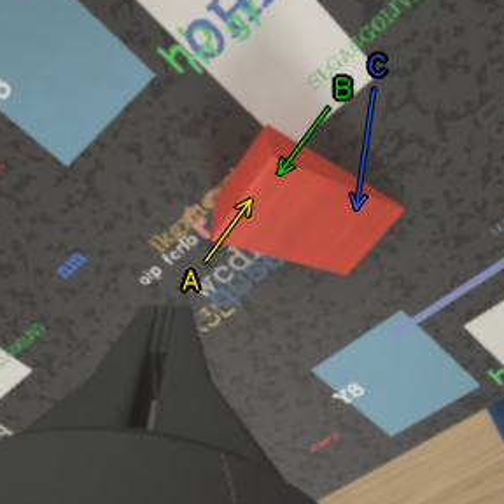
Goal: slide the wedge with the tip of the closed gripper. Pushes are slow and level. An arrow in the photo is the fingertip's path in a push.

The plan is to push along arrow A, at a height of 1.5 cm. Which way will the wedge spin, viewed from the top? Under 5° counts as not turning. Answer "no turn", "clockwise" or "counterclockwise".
clockwise
